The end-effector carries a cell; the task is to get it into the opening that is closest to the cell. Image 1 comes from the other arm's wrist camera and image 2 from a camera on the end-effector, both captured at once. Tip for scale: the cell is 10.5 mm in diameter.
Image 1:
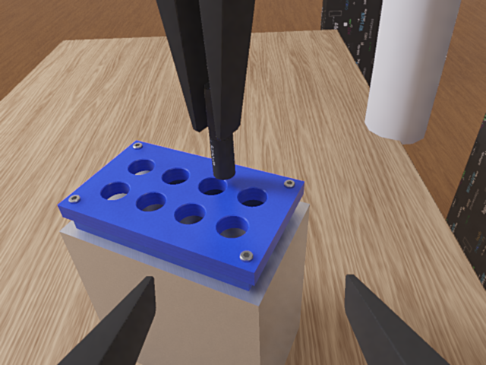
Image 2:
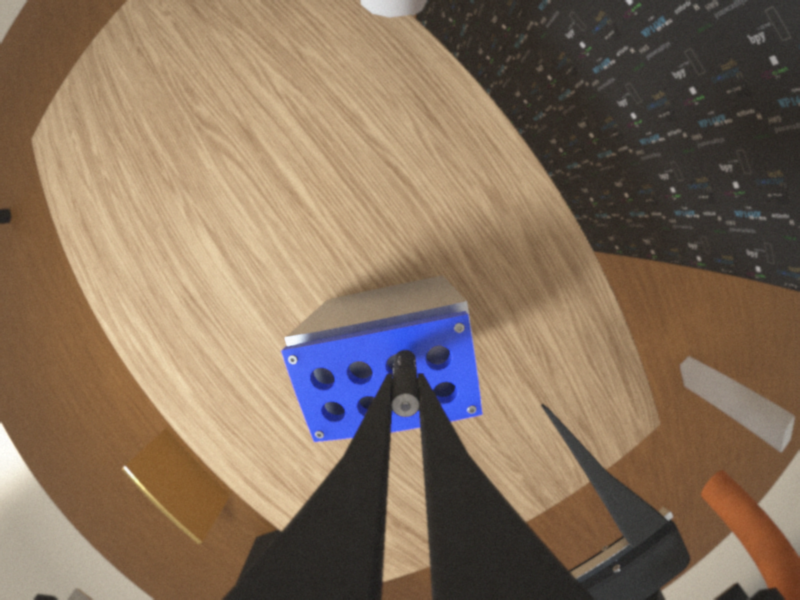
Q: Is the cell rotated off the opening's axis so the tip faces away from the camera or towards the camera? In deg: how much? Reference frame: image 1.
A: 0°

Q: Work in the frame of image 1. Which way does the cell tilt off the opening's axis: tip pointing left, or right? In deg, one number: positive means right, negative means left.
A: 0

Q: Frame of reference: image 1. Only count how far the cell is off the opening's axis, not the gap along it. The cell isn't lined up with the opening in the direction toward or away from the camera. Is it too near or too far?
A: Too far

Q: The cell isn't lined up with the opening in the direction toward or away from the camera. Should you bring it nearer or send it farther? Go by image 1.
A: Nearer

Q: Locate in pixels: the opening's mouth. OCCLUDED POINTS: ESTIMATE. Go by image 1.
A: (212, 185)

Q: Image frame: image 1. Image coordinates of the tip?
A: (224, 173)

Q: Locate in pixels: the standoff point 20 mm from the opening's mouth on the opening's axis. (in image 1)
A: (208, 149)

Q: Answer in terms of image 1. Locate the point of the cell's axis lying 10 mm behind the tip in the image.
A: (222, 155)

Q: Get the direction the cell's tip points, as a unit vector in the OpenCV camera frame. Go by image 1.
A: [0.04, 0.78, 0.62]

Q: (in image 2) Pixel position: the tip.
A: (405, 359)

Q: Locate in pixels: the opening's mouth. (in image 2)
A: (399, 366)

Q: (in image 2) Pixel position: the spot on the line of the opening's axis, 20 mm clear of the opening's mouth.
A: (398, 383)

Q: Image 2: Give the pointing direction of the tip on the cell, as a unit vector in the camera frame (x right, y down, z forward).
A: [0.01, -0.20, 0.98]

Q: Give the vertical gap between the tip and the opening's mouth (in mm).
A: 5

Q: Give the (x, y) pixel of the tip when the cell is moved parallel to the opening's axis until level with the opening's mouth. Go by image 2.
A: (404, 355)

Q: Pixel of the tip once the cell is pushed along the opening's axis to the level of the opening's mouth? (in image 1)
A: (225, 181)
